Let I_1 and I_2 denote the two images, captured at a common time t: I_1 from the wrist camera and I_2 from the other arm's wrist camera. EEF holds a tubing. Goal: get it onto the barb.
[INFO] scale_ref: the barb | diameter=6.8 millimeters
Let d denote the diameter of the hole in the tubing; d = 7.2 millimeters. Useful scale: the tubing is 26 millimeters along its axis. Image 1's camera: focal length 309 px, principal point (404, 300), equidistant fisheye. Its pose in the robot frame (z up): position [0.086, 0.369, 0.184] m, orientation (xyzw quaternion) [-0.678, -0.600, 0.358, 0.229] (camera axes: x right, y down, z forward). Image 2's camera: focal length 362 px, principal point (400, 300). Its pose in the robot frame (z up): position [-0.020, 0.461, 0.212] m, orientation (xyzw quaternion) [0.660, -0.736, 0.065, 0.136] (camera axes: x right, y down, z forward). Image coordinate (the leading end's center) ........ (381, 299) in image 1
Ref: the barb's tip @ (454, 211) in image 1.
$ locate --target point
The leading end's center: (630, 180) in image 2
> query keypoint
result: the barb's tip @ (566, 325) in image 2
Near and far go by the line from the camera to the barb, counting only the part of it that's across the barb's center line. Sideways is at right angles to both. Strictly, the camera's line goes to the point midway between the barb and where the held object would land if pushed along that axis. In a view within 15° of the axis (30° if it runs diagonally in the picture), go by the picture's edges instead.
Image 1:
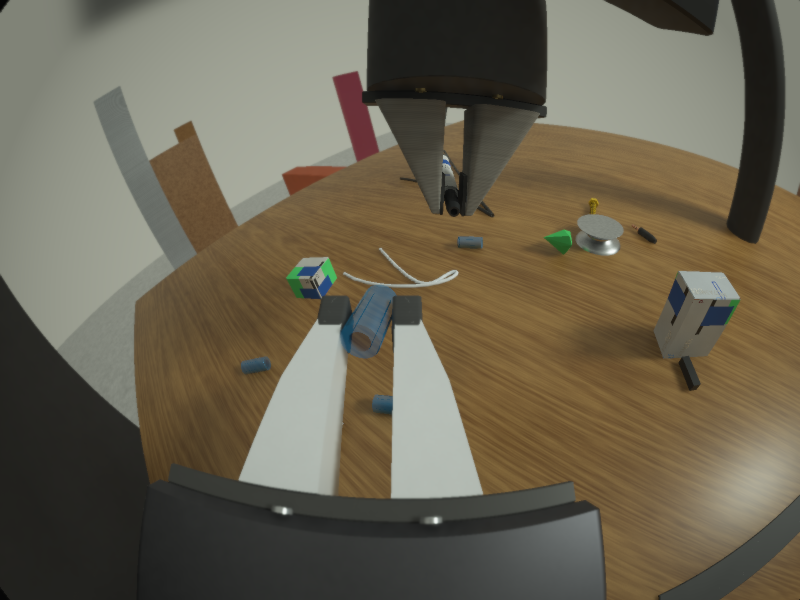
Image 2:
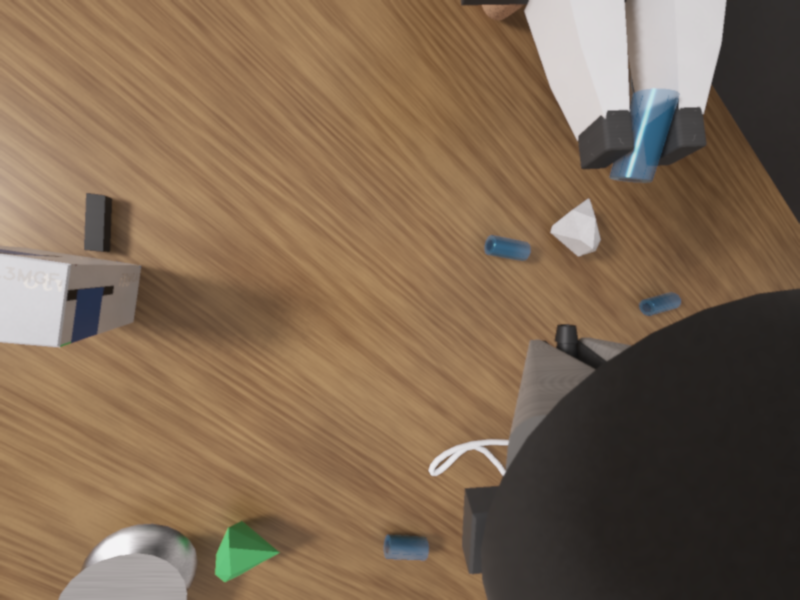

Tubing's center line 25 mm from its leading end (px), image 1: (360, 339)
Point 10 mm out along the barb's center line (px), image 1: (456, 221)
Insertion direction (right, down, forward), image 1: [0.04, -0.67, 0.74]
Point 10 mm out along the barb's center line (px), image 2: (566, 292)
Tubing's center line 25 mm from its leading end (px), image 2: (654, 98)
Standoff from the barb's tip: 46.3 mm
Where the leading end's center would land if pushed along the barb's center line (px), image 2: (626, 315)
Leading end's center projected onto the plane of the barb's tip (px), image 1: (390, 236)
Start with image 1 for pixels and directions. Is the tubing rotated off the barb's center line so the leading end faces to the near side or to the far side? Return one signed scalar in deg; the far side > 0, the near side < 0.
13
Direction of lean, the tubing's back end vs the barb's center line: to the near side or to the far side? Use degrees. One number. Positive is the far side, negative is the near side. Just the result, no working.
-13
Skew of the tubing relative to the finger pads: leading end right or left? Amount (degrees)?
Right, 11°
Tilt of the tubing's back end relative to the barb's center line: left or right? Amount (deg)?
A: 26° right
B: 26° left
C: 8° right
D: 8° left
D
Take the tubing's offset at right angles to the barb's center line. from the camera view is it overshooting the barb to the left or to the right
to the left
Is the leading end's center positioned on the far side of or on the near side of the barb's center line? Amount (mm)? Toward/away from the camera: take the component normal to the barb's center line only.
Far side, 12.6 mm
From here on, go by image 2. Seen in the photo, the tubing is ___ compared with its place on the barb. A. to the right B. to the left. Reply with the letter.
A
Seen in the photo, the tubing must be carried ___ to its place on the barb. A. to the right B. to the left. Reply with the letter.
B
